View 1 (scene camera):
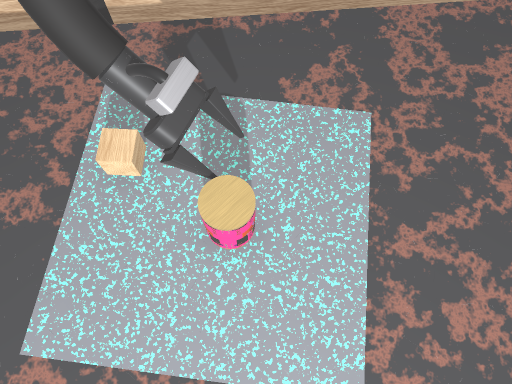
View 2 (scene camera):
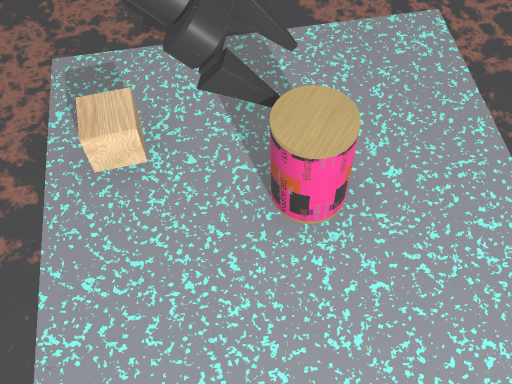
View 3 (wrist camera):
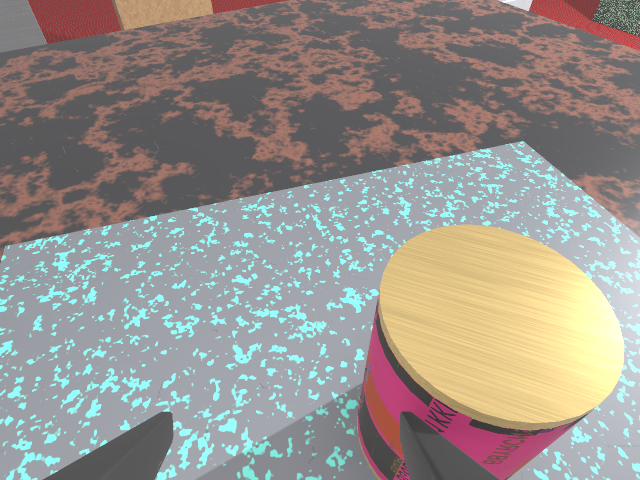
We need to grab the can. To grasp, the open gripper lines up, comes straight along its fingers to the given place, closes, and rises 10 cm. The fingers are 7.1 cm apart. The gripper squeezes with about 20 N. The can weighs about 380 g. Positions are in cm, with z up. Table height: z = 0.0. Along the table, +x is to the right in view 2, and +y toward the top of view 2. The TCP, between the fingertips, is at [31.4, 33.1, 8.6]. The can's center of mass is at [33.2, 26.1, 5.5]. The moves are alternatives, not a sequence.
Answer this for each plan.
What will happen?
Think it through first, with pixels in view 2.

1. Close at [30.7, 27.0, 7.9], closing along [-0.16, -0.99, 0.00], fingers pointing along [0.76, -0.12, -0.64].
Open fingertips: [277, 167] and [288, 104]
Their height above the table: 7.9 cm
Way in: clear.
The fingers overlap it by 1.8 cm from their tips.
They meet a corner or a slope.
That's too steep for friction to hold.
Answer: It slips out as the fingers close.

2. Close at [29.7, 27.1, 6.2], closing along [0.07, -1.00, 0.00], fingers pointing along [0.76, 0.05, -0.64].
Open fingertips: [268, 114] and [275, 177]
Their height above the table: 6.2 cm
Way in: clear.
The fingers overlap it by 0.7 cm from their tips.
They only catch its edge, so the first finger pushes it aside.
Answer: A finger catches its edge, and pushes it aside.
